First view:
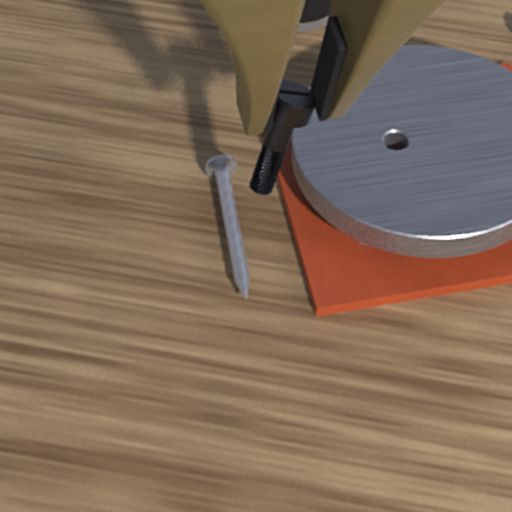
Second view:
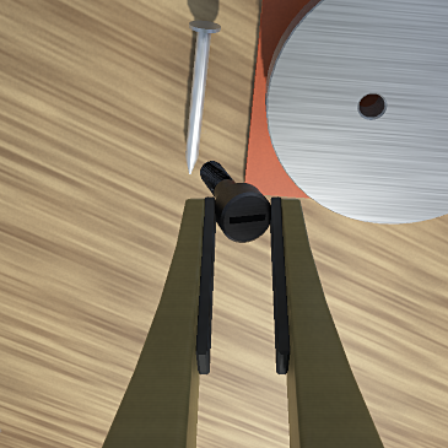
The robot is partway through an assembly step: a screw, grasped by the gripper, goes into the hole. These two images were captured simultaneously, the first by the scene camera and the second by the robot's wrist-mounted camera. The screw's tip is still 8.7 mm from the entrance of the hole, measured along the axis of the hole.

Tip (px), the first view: (260, 188)
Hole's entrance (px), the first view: (396, 139)
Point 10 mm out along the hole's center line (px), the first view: (398, 112)
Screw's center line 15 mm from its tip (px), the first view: (277, 138)
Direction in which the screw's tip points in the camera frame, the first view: [-0.31, 0.81, 0.49]
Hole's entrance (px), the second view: (372, 106)
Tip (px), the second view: (210, 171)
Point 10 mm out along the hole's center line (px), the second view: (380, 122)
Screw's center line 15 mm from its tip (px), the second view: (228, 194)
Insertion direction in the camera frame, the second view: [0.00, -0.40, 0.92]
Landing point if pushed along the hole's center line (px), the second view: (212, 155)
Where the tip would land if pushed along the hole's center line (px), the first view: (260, 211)
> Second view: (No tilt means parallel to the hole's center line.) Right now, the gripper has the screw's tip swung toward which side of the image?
Left
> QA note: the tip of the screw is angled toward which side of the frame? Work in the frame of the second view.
Left
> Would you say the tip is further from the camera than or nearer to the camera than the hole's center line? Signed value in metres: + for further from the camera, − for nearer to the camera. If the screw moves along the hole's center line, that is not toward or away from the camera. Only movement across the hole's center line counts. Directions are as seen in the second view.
+0.006
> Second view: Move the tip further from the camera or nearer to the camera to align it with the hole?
Nearer
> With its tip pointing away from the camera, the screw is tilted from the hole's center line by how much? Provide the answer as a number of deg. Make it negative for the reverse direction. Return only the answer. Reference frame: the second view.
+4
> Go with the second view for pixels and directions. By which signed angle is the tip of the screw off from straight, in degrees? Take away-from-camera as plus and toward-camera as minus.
+4°
